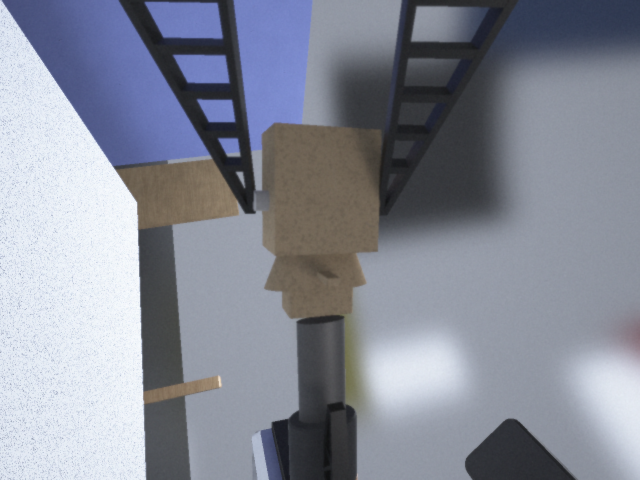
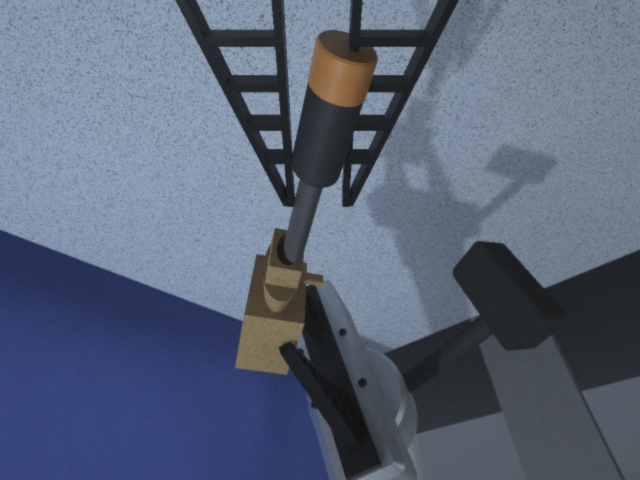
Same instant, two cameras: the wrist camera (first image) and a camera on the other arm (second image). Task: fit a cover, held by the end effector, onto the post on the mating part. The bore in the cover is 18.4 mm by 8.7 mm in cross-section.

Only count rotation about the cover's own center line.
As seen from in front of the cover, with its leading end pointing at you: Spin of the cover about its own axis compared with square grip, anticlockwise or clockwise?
Clockwise
